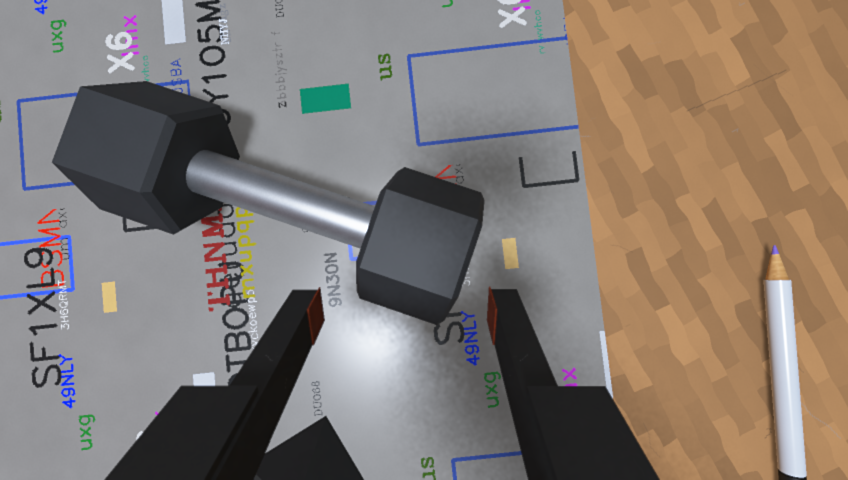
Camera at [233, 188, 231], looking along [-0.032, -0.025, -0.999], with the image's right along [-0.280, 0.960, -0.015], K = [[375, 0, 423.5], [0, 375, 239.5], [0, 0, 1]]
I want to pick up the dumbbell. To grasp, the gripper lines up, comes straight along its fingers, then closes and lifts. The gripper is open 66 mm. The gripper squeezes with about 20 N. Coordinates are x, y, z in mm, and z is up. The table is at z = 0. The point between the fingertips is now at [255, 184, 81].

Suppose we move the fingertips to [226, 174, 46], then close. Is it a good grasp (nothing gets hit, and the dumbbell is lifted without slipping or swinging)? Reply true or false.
false

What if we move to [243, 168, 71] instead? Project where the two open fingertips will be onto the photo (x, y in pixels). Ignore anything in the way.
[299, 264] and [454, 264]

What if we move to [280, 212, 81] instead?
[370, 386] and [536, 386]

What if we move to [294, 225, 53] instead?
[398, 401] and [539, 401]

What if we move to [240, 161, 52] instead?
[303, 253] and [440, 252]

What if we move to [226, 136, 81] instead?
[229, 202] and [391, 201]

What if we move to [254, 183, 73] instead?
[324, 298] and [482, 298]

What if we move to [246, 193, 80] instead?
[349, 288] and [513, 288]
